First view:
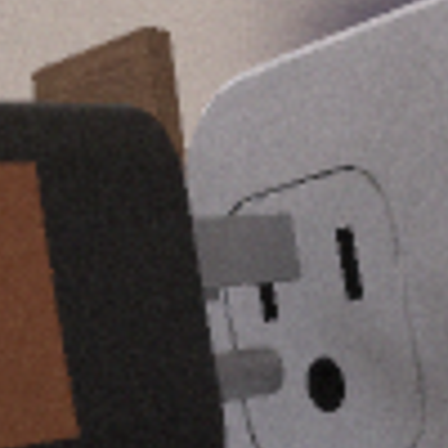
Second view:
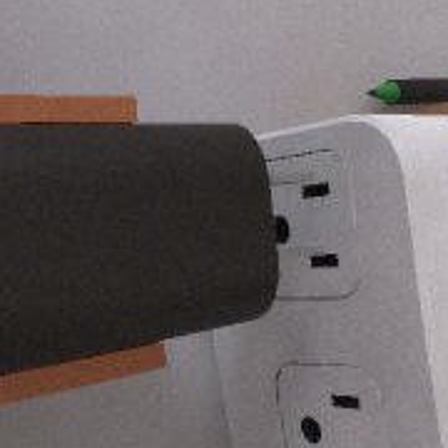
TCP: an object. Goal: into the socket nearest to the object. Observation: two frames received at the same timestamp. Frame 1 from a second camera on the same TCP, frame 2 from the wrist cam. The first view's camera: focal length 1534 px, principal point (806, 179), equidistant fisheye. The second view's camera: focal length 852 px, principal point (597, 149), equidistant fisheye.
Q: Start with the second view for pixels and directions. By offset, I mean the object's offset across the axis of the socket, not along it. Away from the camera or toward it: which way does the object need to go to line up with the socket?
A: away

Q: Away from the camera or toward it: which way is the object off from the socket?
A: toward

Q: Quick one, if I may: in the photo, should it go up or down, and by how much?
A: Down, 2.3 mm
